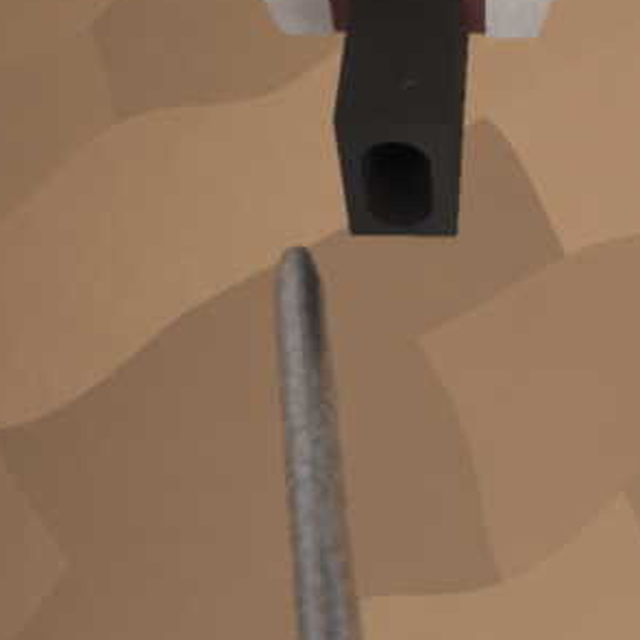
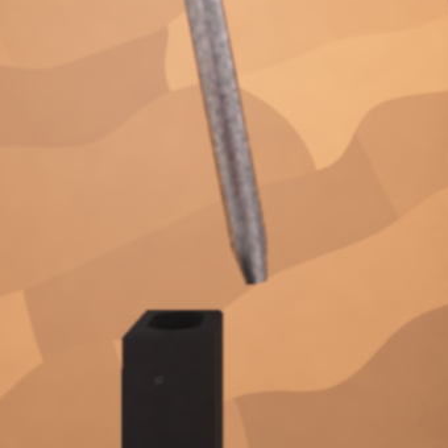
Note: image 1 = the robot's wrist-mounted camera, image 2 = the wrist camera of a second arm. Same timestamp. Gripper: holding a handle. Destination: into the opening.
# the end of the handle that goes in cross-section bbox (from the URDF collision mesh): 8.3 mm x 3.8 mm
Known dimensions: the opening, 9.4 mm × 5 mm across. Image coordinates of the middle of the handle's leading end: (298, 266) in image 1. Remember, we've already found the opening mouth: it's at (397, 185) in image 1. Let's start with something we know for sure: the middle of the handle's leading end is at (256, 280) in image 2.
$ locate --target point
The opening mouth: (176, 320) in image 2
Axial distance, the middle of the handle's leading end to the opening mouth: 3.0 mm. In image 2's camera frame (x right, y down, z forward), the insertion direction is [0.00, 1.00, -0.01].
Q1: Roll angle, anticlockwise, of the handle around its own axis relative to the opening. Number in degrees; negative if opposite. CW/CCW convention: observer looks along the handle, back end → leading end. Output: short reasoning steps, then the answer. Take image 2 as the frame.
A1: Across its leading end, its midline runs from (245, 282) to (267, 278)
Matched to the opening, that would run from (245, 282) to (267, 278)
So it's rolled about 0°
Answer: 0
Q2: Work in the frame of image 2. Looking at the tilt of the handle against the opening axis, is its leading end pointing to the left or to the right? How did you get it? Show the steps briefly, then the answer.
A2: Leading end at (256, 280)
20 mm back along its center line: (220, 89)
If it were straight, that would be at (256, 86)
The difference has a component of 36.1 px to the left
At about 9.71 px/mm, that's 36.1 / 9.71 = 3.7 mm
Its back end leans asin(3.7 / 20) = 11° that way, so its leading end points to the right
Answer: right
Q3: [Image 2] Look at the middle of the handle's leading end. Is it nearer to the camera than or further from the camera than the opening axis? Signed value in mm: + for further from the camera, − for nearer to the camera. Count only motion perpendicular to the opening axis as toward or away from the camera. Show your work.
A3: Image 2: leading end at (256, 280), opening at (176, 320)
Image 1: leading end at (298, 266), opening at (397, 185)
Let g be the gap along the axis, d the offset away from image 2's camera, and s the offset to the right in image 2
s ≈ 7.9 mm
In image 2 it looks 3.8 mm out along the axis: 0.98 g + 0.18 d - 0.01 s = 3.8
In image 1 it looks 6.7 mm out along the axis: 0.76 g + 0.63 d + 0.12 s = 6.7
Solving: g = 2.9 mm, d = 5.6 mm
Answer: 5.6
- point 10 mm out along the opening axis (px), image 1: (387, 297)
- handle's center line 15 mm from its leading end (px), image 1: (314, 441)
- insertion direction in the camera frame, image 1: [-0.01, -0.77, 0.64]
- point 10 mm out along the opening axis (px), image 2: (176, 215)
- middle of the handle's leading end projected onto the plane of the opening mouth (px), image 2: (256, 309)
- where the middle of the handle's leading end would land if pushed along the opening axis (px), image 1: (303, 235)
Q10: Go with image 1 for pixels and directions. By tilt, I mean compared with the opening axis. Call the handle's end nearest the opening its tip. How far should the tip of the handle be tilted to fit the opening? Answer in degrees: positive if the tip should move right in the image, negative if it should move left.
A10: +11°
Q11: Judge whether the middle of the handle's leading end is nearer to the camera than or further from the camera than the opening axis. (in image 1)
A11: further
